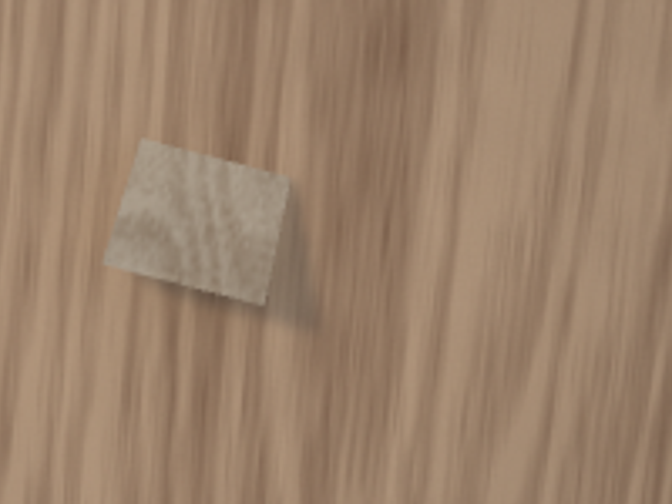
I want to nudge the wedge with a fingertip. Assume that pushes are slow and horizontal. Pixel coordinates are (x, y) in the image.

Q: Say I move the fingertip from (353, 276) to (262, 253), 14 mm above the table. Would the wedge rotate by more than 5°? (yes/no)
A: no
